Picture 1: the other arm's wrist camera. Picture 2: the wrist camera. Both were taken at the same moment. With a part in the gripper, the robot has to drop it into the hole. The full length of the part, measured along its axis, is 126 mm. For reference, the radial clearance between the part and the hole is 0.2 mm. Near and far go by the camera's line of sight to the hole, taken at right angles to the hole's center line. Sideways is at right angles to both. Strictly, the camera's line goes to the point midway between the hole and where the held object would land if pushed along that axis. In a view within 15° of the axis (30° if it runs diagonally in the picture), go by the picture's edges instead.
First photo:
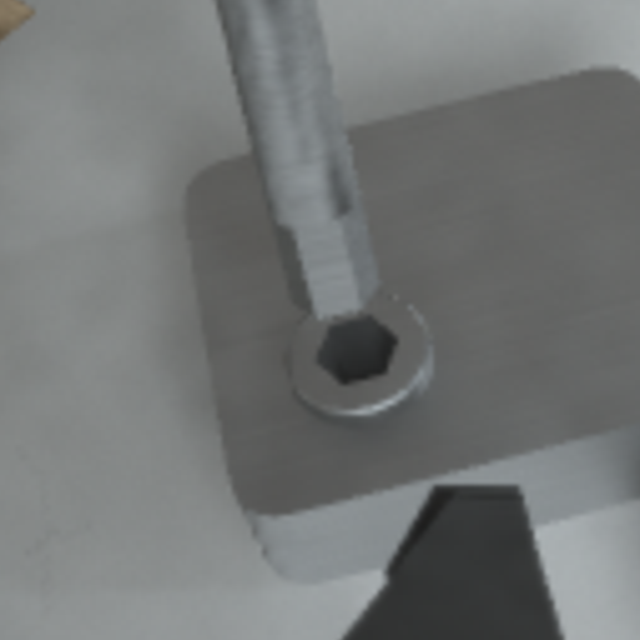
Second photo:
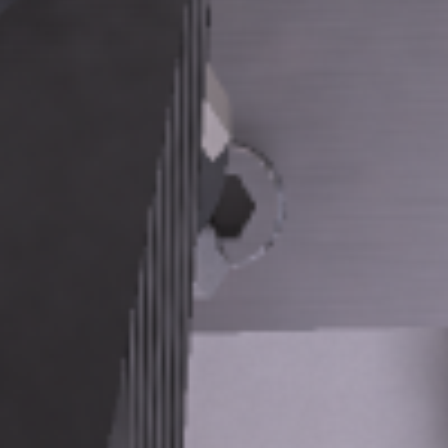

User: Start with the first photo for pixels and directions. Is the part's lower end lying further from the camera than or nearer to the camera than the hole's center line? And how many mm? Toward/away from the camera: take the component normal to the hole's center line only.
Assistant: nearer, 4.1 mm

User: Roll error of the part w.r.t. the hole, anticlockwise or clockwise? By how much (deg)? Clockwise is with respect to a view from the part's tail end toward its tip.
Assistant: clockwise, 2°

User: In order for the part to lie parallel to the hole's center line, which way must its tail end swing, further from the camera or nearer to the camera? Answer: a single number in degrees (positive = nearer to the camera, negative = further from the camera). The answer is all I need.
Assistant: 19

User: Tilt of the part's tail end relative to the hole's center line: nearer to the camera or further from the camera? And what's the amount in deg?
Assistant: further, 19°
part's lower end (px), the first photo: (337, 297)
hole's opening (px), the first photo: (357, 349)
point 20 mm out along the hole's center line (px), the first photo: (317, 222)
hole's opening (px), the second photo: (220, 207)
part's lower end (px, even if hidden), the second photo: (195, 266)
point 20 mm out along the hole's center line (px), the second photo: (184, 235)
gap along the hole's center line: 14.3 mm
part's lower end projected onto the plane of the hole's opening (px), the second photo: (220, 244)
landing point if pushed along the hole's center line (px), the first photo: (365, 385)

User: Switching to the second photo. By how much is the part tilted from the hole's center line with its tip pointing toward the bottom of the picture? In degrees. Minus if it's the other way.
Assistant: 19

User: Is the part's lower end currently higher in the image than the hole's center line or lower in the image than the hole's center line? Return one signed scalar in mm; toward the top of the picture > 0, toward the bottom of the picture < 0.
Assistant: -4.2

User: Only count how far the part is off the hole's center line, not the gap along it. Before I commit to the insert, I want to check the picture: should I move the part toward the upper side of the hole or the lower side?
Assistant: Move it toward the upper side in the picture.
